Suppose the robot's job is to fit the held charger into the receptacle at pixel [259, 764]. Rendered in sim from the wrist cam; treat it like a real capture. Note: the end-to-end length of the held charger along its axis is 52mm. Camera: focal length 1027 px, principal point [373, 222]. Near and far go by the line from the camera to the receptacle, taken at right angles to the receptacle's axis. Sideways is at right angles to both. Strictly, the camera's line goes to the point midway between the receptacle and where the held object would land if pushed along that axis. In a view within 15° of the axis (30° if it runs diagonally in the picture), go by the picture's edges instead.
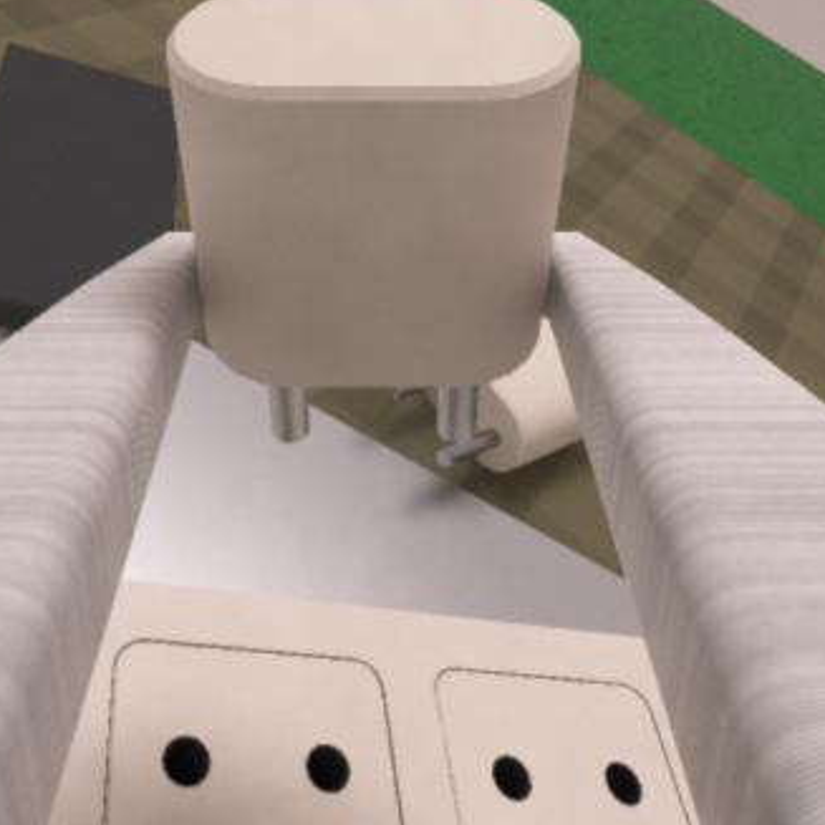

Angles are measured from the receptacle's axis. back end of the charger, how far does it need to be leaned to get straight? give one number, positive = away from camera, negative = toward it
+14°
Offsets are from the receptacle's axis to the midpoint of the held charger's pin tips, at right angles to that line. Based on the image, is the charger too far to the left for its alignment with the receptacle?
Yes
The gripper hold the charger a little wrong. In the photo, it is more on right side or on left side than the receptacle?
Left side
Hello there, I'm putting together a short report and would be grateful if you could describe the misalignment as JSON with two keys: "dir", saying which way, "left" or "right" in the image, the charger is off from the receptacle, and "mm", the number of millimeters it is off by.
{"dir": "left", "mm": 11}
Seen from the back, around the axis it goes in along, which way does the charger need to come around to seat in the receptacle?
Counterclockwise
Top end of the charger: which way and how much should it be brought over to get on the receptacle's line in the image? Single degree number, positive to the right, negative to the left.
19°
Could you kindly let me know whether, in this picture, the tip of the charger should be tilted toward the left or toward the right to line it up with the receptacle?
The tip should be tilted toward the left.
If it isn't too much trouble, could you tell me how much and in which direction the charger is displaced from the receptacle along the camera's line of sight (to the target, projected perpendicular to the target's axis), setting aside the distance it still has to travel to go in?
13 mm away from the camera
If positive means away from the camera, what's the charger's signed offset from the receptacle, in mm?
+13 mm
